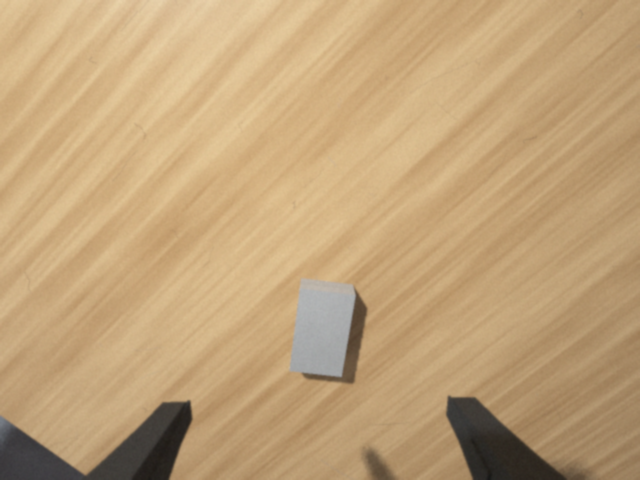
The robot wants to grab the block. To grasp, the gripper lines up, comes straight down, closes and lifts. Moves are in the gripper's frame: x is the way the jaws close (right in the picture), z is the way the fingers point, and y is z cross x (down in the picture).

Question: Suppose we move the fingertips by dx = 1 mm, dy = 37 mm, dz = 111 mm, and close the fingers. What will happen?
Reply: It's held firmly, and lifts cleanly.

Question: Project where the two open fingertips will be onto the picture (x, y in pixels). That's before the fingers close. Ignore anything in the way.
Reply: [262, 328] and [377, 326]

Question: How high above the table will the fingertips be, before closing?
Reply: 6 mm
